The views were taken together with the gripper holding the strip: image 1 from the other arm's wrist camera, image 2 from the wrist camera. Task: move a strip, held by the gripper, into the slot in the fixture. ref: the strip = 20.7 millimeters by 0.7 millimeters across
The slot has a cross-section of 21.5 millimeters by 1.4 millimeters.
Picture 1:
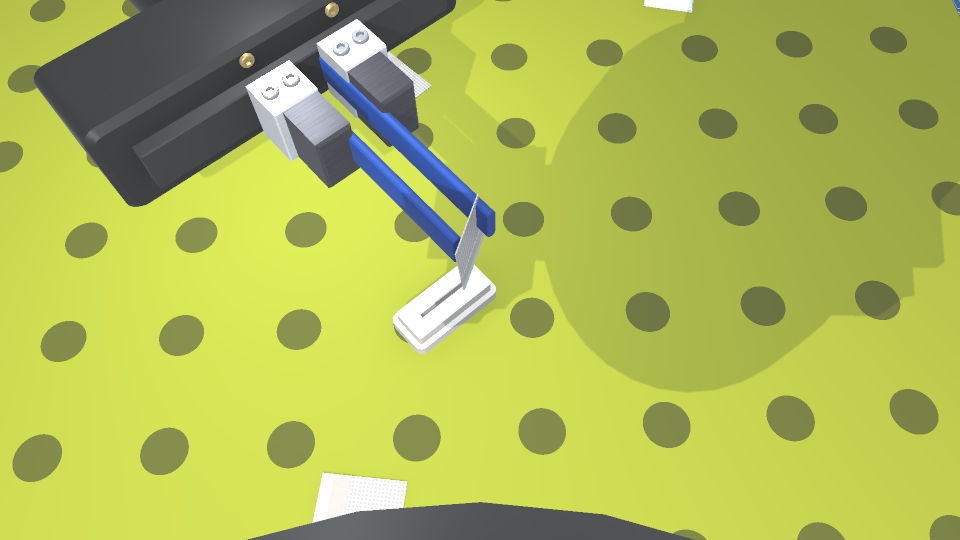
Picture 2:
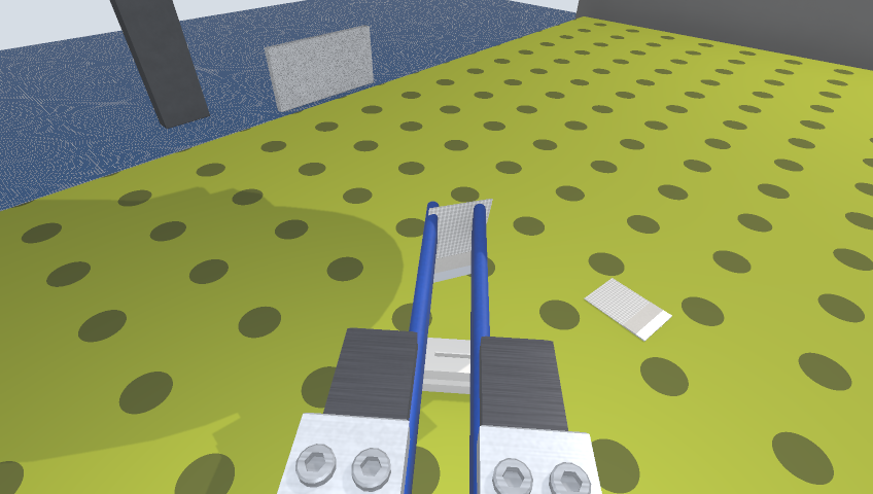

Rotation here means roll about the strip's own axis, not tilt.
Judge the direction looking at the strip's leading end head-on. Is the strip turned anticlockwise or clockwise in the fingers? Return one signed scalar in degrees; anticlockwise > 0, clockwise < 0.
-30
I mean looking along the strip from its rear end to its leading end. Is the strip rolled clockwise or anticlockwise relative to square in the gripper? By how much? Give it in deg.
30° anticlockwise
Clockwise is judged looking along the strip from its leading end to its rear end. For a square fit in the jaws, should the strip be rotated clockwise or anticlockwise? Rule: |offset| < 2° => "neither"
anticlockwise
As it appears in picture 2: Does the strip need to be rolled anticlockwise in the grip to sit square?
no
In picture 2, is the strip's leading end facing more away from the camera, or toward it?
away
